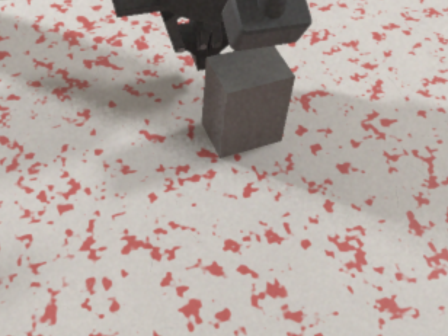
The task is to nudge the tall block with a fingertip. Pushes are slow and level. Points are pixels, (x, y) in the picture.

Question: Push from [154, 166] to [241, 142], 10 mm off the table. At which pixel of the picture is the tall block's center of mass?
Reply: [245, 100]

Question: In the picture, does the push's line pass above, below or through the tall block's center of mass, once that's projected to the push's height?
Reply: Below it

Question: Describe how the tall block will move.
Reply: It slides, and turns counterclockwise by about 60° (seen from above).
